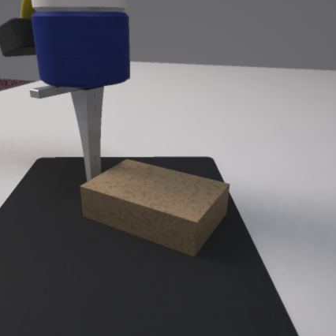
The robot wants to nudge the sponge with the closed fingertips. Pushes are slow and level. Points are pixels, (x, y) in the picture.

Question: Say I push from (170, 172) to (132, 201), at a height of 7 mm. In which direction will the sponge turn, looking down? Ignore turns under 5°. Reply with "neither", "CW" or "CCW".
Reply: CCW

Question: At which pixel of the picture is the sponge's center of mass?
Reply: (155, 200)

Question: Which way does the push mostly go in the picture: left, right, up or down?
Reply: left
